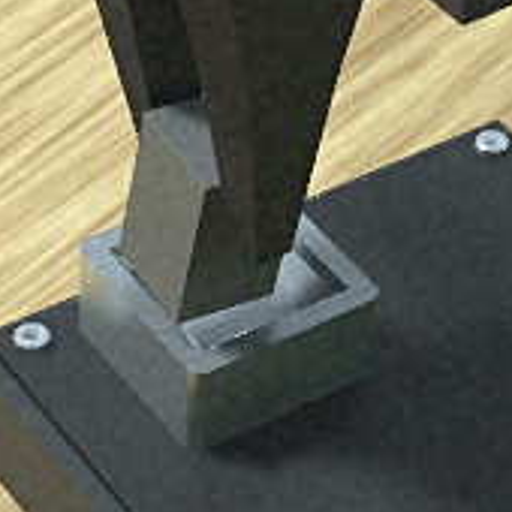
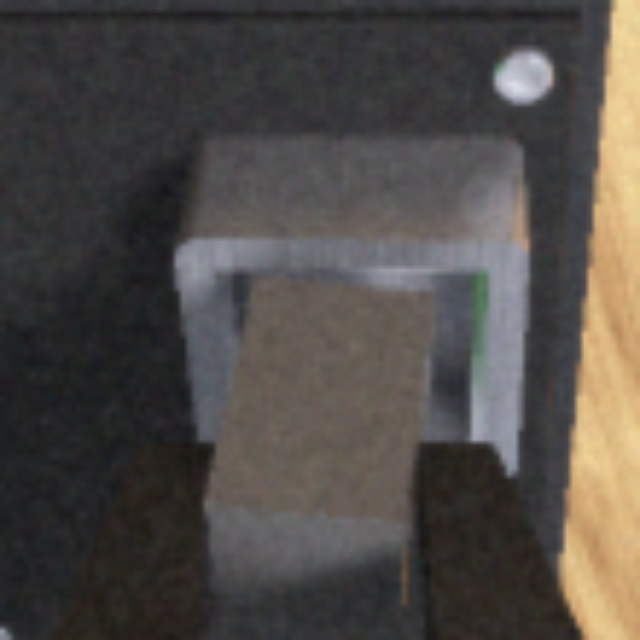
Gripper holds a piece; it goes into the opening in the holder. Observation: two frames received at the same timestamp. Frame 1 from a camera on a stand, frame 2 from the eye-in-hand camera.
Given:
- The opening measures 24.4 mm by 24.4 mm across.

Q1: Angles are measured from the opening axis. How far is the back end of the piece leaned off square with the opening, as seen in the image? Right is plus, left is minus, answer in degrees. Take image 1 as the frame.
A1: 7°
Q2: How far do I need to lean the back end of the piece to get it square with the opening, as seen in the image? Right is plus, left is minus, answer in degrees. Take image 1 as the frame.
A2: -7°
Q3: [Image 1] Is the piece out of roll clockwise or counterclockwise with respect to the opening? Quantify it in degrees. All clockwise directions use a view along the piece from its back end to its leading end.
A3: Clockwise, 2°
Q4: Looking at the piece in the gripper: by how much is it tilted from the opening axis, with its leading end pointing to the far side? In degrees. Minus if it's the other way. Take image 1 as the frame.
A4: 1
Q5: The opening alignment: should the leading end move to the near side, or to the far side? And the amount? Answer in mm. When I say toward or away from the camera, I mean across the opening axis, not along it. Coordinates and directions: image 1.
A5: Far side, 4 mm
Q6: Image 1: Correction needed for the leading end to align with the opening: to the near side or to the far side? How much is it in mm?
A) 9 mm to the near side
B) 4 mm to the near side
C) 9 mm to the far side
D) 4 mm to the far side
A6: D
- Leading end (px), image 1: [195, 272]
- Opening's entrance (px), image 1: [227, 268]
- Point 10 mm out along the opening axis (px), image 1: [230, 220]
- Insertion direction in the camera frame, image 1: [0.00, 0.68, 0.74]
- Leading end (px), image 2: [344, 343]
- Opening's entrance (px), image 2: [355, 369]
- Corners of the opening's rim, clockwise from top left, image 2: [229, 280], [475, 281], [469, 450], [246, 449]
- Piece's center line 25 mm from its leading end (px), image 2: [309, 546]
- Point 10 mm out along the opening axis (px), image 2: [351, 438]
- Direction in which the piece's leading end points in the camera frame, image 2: [0.13, -0.77, 0.63]
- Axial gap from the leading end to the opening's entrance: 3 mm
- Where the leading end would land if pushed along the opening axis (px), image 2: [346, 322]
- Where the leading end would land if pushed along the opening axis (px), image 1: [194, 286]
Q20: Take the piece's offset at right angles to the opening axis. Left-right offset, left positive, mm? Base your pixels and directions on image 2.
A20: 1 mm
